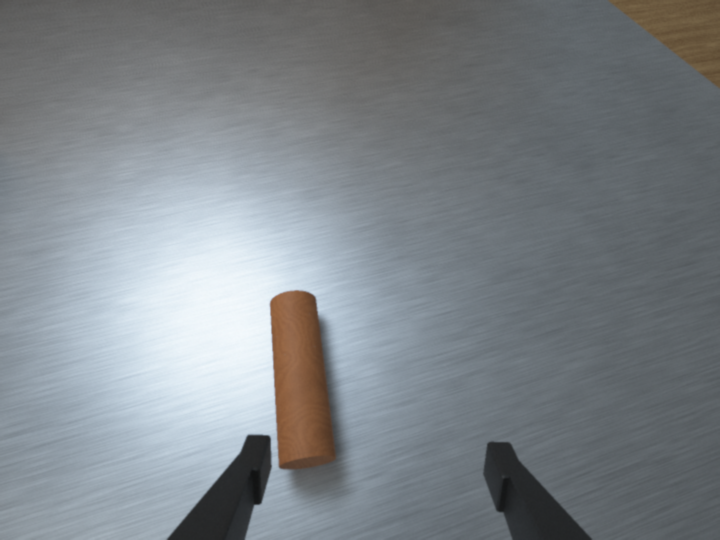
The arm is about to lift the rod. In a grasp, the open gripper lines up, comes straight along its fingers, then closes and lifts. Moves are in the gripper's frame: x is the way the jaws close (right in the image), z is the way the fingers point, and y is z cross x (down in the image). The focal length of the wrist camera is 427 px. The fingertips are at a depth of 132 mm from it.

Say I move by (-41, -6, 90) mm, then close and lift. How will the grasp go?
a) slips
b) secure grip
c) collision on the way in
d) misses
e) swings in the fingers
b

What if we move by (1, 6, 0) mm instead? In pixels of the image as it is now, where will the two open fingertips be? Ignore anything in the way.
(273, 467) and (484, 474)

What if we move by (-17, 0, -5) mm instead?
(212, 460) and (433, 467)

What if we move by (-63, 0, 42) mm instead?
(136, 374) and (299, 379)

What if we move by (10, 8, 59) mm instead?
(322, 376) and (470, 380)

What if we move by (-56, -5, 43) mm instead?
(153, 362) and (317, 367)

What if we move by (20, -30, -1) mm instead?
(338, 369) and (568, 376)

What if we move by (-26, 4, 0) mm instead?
(189, 459) and (401, 465)

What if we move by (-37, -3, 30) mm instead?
(189, 385) and (364, 390)
